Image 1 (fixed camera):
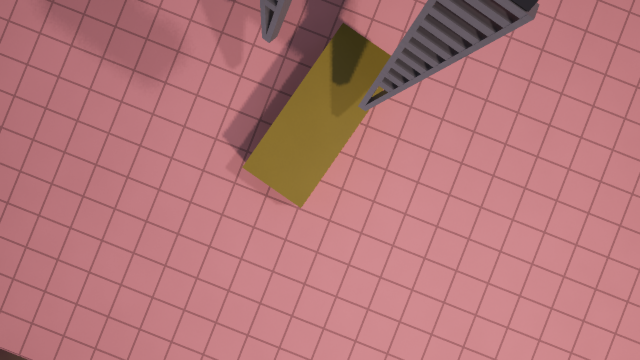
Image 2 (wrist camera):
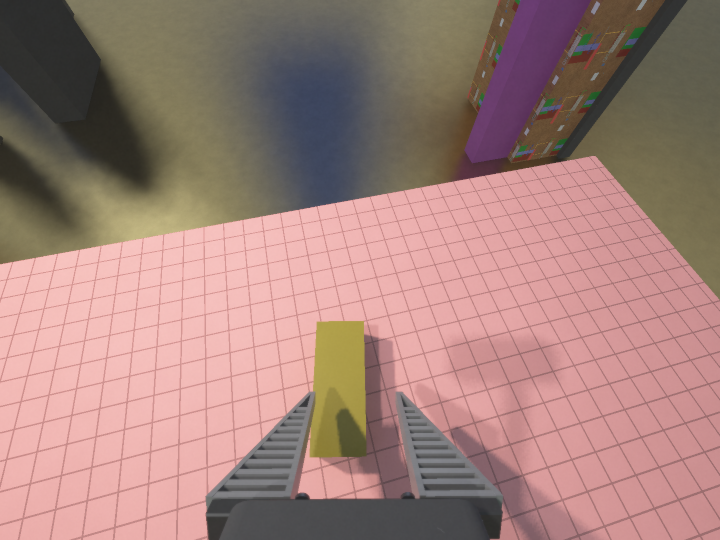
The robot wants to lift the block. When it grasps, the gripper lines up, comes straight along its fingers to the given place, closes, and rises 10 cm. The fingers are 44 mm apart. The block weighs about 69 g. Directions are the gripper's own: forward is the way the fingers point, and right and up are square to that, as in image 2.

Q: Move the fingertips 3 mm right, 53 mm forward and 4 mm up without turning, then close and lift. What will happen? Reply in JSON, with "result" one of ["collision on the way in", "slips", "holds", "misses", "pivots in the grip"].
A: {"result": "collision on the way in"}

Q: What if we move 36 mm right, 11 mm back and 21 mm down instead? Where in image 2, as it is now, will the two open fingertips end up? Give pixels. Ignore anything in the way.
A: (382, 445) and (465, 445)

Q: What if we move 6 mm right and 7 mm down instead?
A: (326, 407) and (405, 407)

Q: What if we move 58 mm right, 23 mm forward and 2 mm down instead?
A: (413, 377) and (483, 377)
